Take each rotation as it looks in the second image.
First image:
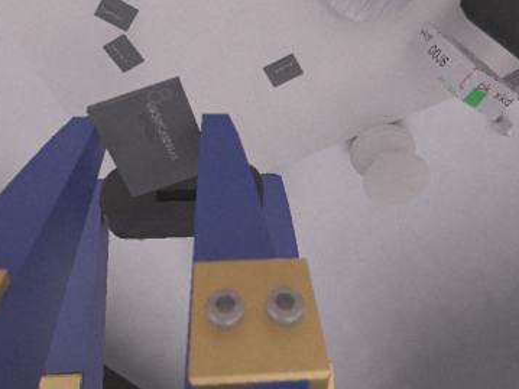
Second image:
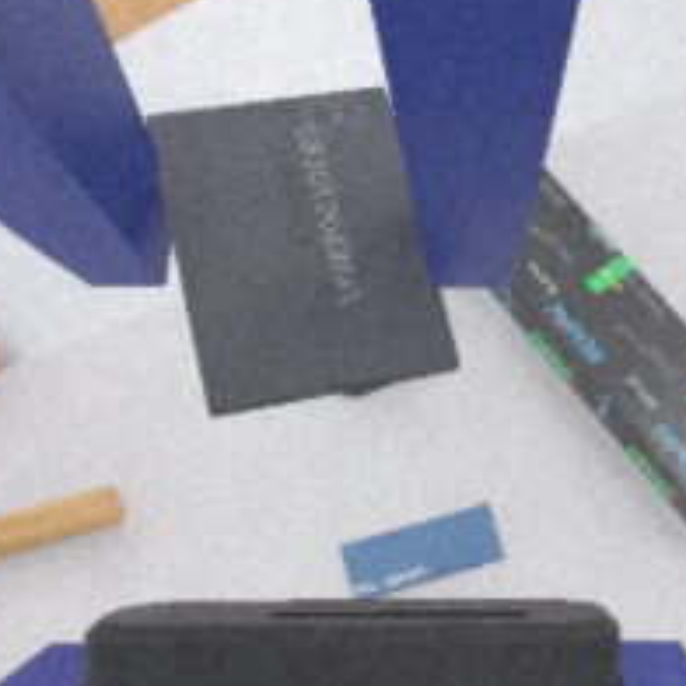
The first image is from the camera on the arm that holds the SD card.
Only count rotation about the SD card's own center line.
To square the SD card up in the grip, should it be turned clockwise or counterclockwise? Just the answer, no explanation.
Counterclockwise
